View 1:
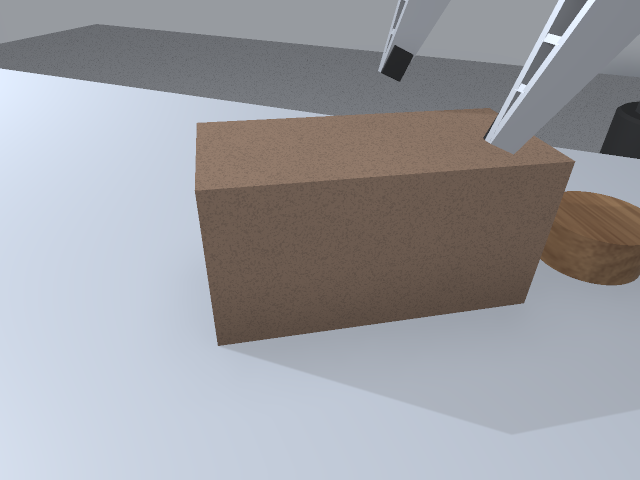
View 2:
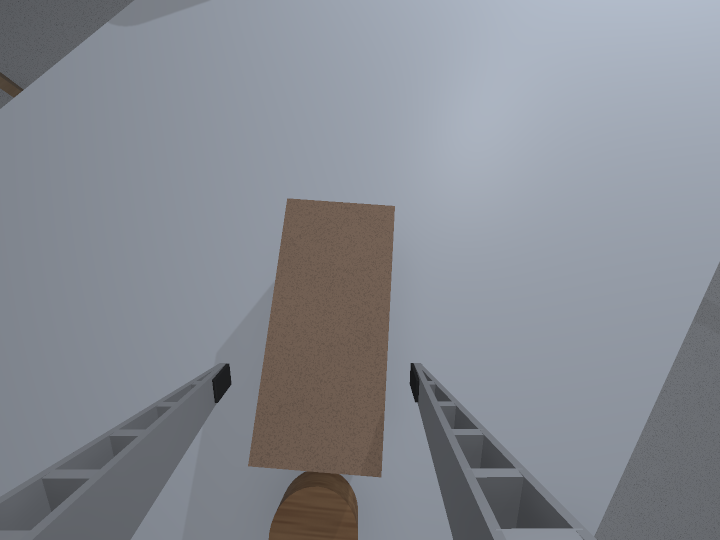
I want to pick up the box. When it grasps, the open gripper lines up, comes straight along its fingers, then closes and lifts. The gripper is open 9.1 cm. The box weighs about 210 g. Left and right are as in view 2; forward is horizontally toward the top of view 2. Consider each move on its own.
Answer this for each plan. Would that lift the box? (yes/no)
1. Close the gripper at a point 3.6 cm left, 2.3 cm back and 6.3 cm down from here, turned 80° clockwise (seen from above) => no
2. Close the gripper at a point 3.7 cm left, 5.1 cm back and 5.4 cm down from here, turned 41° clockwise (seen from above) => no
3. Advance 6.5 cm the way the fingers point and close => yes
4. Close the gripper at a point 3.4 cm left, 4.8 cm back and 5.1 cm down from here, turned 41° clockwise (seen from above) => no
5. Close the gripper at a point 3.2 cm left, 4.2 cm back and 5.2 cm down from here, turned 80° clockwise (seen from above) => no
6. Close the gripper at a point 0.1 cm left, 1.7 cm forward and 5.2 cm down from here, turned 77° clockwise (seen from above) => no
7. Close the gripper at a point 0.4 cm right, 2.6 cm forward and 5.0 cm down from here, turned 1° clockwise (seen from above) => yes
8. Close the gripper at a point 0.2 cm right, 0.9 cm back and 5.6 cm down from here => yes
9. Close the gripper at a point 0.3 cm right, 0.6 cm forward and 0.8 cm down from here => no
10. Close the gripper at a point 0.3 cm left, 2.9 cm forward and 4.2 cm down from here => yes
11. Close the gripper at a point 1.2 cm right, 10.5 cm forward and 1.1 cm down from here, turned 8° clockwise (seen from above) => no
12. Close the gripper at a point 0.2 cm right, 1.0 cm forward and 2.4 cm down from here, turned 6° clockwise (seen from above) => yes
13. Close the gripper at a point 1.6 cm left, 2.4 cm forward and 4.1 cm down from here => no
